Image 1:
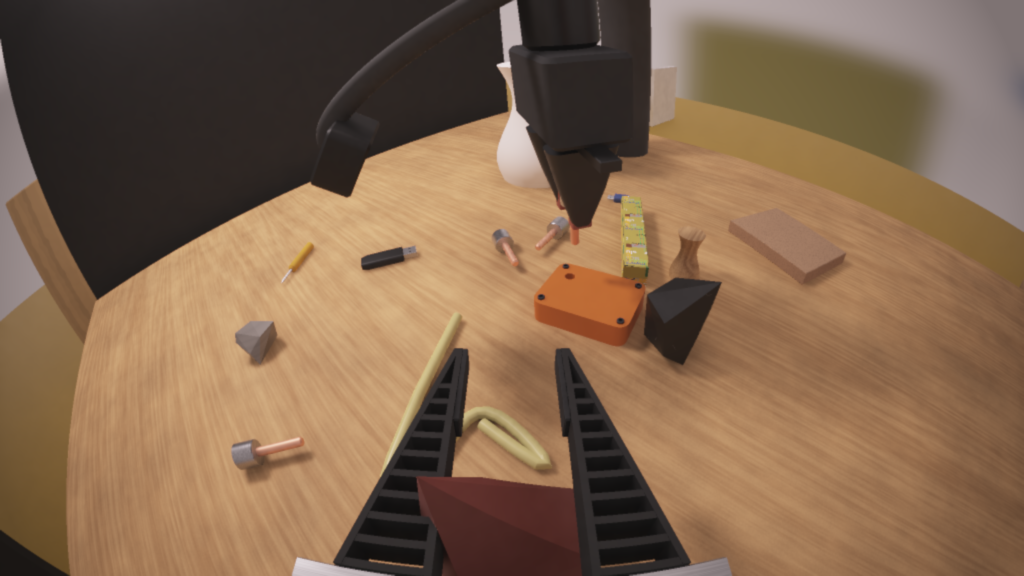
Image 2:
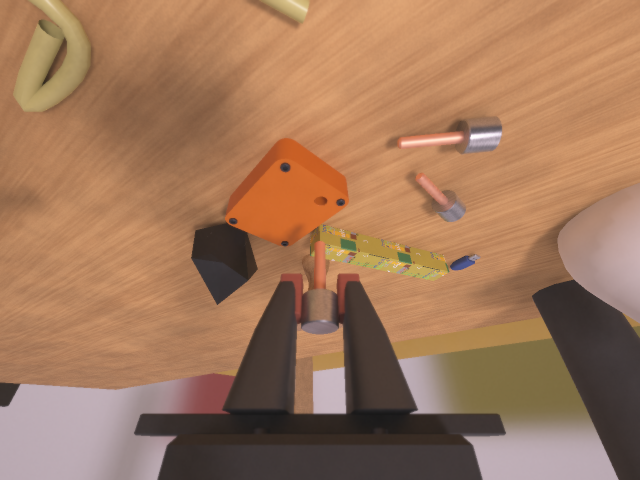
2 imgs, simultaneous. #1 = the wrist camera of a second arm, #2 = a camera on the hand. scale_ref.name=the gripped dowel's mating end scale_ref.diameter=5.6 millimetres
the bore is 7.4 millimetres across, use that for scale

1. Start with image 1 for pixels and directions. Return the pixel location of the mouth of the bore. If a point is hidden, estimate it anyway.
(570, 276)
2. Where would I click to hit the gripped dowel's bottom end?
(575, 243)
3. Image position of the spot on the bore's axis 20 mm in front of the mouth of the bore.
(570, 252)
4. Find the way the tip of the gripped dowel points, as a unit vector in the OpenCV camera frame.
[0.12, 0.76, 0.63]
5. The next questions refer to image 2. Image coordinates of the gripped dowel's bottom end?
(319, 242)
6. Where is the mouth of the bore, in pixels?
(320, 201)
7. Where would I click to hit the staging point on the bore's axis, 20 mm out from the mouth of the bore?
(322, 229)
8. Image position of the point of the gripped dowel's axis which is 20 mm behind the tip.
(319, 276)
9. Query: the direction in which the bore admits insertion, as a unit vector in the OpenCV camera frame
[-0.03, -0.82, 0.57]
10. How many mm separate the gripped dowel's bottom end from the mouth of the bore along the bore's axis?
26.8 mm
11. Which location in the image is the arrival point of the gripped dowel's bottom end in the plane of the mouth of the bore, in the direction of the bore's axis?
(318, 205)
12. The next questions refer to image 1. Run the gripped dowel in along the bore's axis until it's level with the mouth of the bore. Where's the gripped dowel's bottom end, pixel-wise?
(574, 276)
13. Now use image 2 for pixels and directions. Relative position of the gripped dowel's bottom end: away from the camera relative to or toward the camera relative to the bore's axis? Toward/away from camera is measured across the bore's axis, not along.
away
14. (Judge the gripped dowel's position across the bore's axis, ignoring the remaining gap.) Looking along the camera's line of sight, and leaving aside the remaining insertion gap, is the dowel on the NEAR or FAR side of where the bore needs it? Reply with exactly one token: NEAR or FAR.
FAR
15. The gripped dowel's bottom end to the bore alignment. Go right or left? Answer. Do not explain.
right
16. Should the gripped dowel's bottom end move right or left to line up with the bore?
right
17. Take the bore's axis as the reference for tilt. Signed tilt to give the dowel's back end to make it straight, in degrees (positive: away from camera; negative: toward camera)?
+3°
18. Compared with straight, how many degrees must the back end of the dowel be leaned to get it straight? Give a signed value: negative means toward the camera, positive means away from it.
+3°
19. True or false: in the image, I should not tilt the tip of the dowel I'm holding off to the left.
False
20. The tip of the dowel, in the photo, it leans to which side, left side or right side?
right
